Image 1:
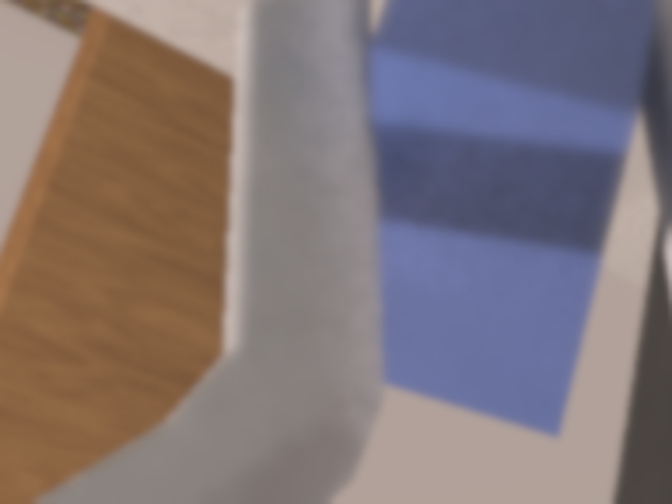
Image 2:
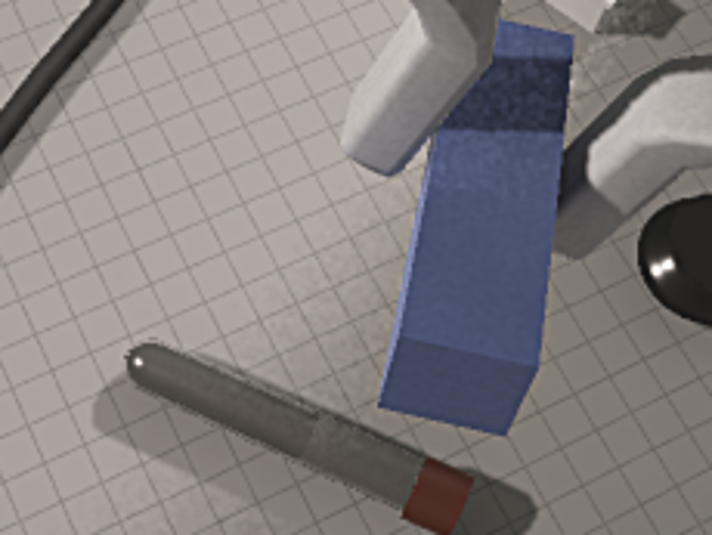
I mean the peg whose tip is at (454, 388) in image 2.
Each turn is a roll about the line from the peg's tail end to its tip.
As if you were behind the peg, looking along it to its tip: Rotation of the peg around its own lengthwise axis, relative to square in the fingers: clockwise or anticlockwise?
Clockwise
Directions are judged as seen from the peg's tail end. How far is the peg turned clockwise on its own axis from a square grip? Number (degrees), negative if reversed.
17.9
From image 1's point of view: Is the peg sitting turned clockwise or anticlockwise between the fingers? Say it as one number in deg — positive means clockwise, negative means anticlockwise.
17.9
